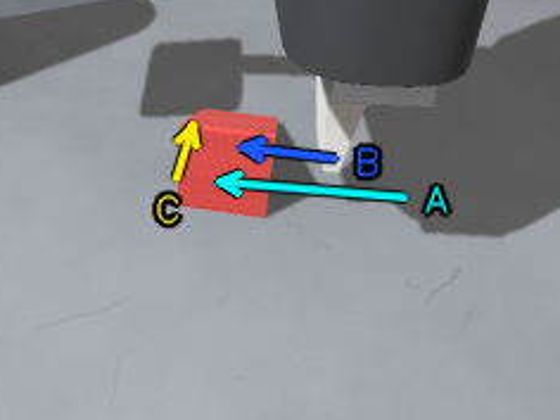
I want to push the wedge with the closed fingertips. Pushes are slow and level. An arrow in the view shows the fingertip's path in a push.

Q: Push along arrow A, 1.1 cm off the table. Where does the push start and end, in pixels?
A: From (404, 197) to (220, 181)

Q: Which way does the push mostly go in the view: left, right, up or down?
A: left

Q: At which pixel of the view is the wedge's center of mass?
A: (230, 149)

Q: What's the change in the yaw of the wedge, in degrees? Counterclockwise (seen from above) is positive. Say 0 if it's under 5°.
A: -29
